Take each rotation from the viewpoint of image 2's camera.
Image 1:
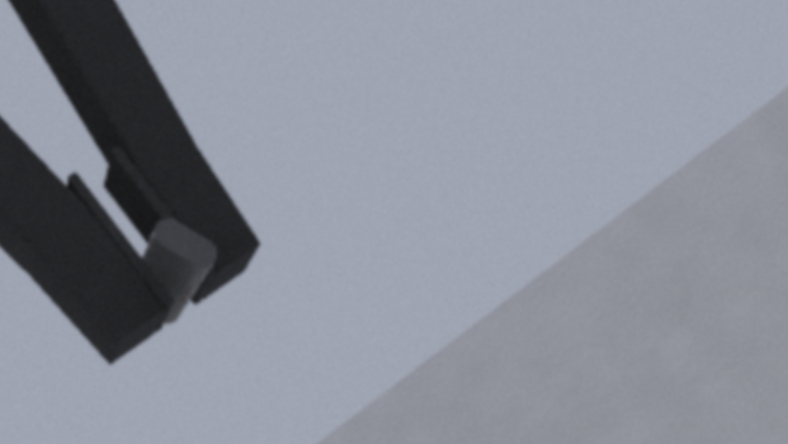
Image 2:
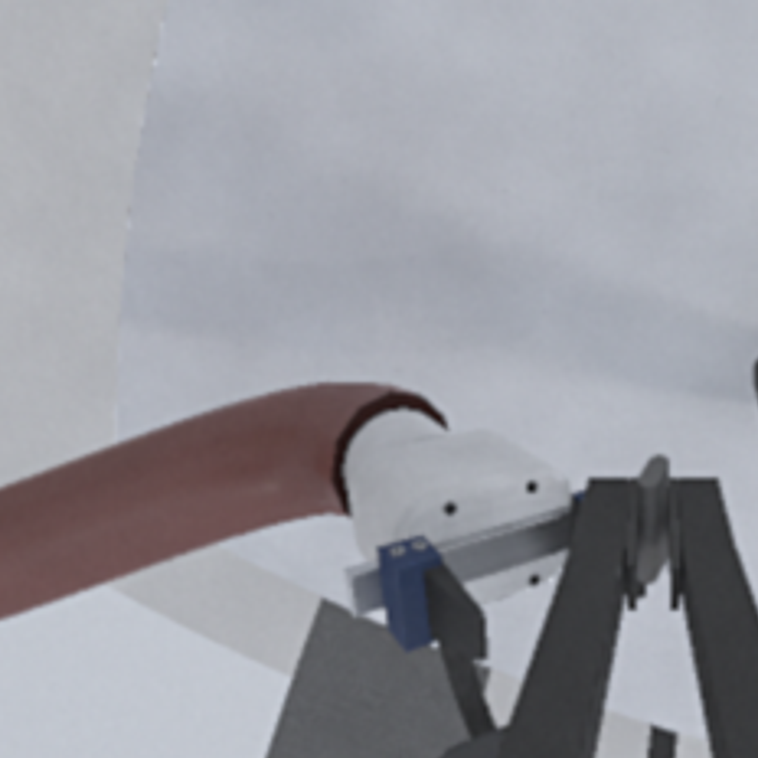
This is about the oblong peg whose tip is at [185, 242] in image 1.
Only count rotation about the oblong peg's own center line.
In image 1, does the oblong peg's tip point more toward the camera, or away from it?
Toward

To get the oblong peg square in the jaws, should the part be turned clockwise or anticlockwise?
Anticlockwise
